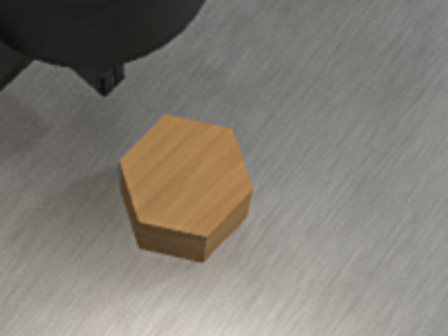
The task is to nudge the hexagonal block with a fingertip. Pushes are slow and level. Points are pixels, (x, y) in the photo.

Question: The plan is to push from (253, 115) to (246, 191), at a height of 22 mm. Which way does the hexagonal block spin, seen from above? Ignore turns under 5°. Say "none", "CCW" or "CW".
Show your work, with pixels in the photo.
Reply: In the photo, it goes mostly down.
The center of mass is at (184, 189). Projected to the push's height, it's at (185, 180).
The push's line passes right of the center of mass.
Pushing down, right of the center of mass, turns it clockwise.
Answer: CW
